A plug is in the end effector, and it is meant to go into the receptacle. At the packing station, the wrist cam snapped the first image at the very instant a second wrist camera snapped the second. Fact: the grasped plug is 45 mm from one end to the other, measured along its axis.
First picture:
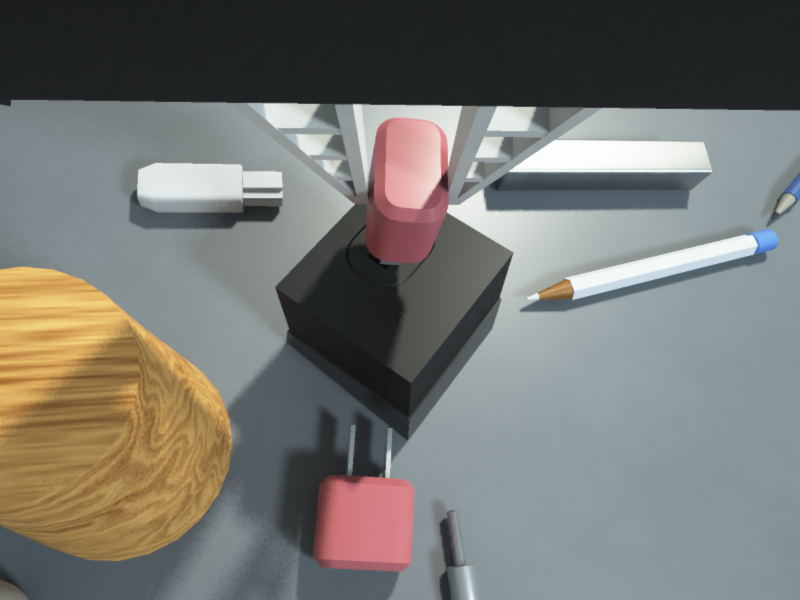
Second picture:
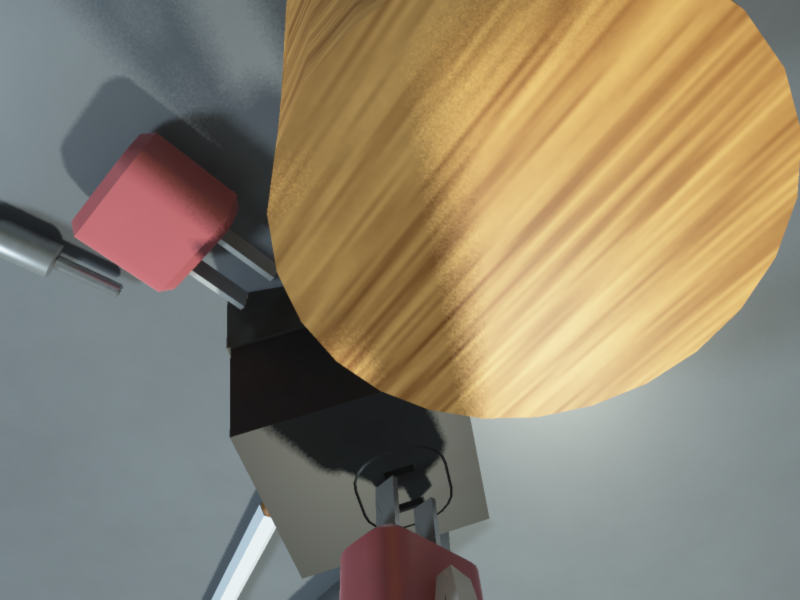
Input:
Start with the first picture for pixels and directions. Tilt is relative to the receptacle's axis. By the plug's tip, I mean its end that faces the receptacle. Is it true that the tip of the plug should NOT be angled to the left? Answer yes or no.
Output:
yes
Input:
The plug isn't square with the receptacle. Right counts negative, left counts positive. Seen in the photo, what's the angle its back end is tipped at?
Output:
-8°
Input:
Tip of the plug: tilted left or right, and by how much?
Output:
Left by 8°
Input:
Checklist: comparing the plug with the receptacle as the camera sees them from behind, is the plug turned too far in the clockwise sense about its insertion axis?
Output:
No
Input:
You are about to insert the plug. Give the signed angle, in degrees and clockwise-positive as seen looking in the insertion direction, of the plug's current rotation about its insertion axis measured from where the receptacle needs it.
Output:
-36°
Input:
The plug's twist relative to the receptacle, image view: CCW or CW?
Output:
CCW
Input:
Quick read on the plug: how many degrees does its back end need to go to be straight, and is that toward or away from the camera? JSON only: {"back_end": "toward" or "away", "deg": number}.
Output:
{"back_end": "away", "deg": 6}
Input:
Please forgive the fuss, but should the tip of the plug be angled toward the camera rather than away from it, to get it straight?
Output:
Yes
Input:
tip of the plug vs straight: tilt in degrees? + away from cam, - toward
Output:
+6°
